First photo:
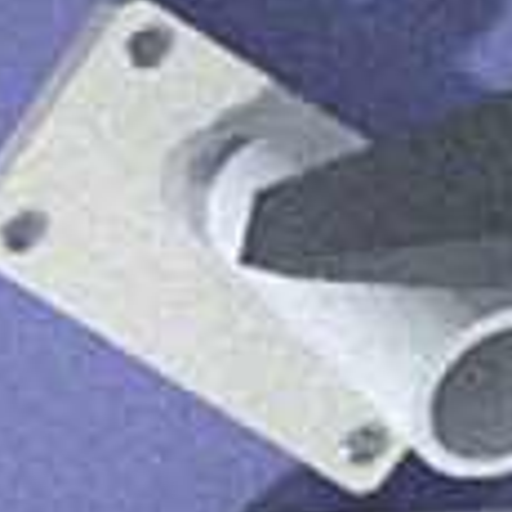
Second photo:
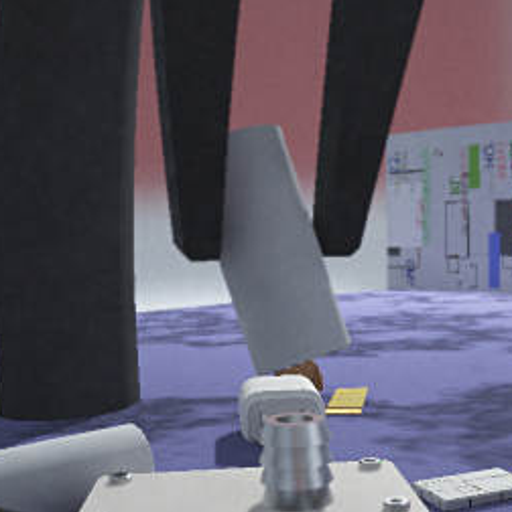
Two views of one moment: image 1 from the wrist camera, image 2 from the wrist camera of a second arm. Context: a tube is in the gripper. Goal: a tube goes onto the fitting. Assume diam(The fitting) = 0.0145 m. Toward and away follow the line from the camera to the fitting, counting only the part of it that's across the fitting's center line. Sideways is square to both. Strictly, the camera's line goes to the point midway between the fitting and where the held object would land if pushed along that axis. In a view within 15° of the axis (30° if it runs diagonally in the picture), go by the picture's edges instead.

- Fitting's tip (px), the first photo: (254, 204)
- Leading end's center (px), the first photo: (281, 198)
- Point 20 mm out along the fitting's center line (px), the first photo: (311, 239)
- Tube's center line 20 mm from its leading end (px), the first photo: (373, 279)
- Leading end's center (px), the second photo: (304, 360)
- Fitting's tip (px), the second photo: (294, 418)
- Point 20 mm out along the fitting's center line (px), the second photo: (291, 313)
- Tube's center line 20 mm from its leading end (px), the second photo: (270, 258)
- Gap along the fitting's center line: 11.4 mm
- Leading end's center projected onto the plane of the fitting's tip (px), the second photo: (306, 420)
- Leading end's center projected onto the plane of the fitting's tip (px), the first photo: (250, 181)
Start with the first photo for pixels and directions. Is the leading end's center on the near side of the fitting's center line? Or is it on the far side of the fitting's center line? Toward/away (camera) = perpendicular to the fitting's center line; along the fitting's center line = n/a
Near side
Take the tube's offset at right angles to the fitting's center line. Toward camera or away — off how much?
2.0 mm toward the camera.
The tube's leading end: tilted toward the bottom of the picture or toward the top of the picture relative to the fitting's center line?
Up
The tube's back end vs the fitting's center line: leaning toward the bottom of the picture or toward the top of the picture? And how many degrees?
7 degrees down
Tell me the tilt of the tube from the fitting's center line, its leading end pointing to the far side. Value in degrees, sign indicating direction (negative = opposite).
-16
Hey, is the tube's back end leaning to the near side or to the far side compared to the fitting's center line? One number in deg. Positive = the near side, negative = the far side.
-16
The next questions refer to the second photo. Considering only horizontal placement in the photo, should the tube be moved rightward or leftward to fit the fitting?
It should be moved leftward.
